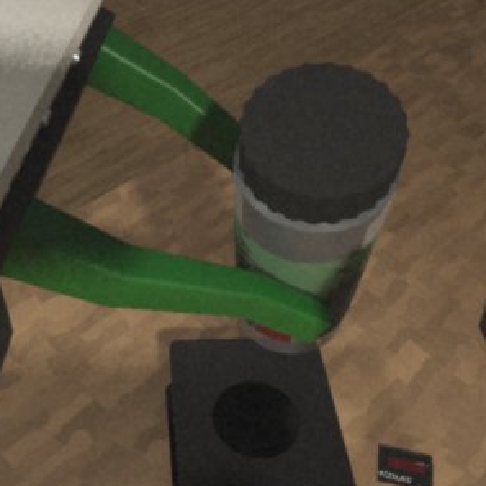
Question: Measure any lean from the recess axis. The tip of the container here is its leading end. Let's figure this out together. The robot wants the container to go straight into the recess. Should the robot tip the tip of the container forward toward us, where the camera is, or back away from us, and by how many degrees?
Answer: Forward toward us, 18.4 degrees.

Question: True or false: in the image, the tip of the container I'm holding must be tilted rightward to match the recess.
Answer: False

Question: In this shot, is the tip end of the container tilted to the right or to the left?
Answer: It's tilted to the right.
